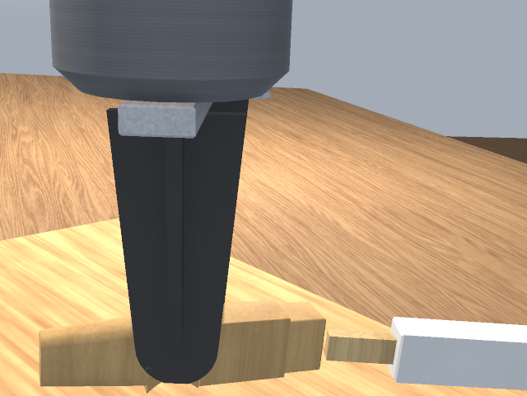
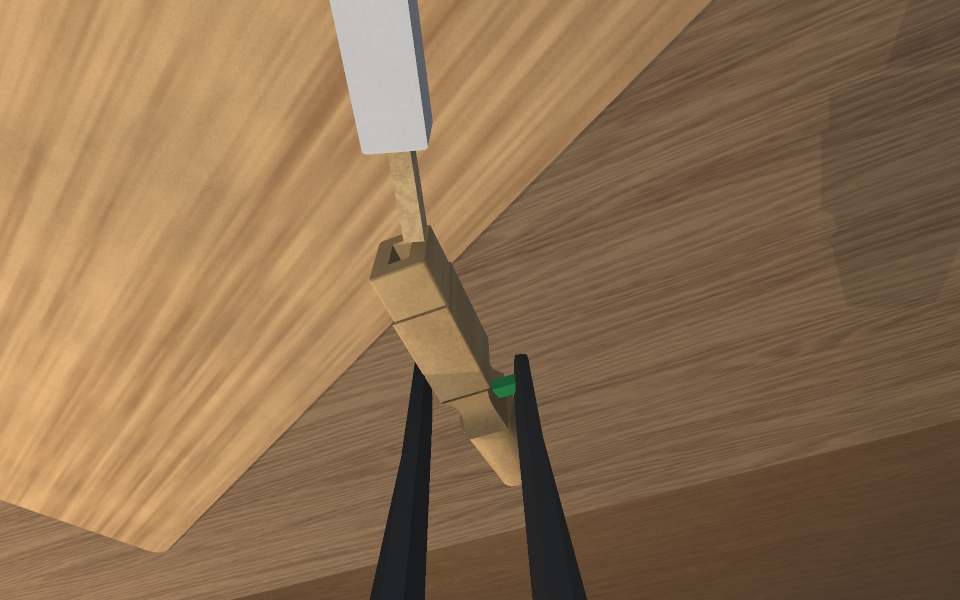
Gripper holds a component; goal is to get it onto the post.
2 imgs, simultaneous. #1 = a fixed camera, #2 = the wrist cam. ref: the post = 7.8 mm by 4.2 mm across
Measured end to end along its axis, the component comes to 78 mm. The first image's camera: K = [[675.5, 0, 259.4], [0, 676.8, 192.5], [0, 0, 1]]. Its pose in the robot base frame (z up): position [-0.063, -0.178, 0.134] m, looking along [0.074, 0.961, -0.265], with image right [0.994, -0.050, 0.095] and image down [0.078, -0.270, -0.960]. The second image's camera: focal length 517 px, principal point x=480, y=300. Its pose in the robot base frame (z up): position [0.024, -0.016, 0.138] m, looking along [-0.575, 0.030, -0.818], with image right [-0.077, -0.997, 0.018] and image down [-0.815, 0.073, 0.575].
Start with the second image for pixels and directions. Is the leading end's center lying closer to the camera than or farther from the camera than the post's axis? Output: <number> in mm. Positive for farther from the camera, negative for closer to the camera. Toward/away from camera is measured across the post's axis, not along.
0
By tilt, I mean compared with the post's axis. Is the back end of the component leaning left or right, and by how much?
Right, 17°
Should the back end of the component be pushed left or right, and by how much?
Left, 17°
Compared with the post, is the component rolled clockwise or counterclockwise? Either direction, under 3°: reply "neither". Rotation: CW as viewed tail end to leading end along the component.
neither
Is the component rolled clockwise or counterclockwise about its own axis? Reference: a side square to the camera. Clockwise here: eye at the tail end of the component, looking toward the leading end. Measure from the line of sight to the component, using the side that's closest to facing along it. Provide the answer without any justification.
counterclockwise
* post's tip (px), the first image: x=326, y=344
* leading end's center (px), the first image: x=314, y=334
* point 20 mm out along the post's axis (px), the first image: x=259, y=340
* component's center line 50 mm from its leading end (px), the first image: x=147, y=349
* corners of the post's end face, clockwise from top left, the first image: x=327, y=329, x=329, y=336, x=326, y=360, x=324, y=353
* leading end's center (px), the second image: x=400, y=250
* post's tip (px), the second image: x=415, y=233
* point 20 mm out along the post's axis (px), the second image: x=428, y=309
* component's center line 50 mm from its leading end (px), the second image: x=484, y=403
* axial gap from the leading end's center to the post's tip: 3 mm
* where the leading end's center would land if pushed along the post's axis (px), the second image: x=397, y=236
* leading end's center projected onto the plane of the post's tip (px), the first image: x=325, y=335
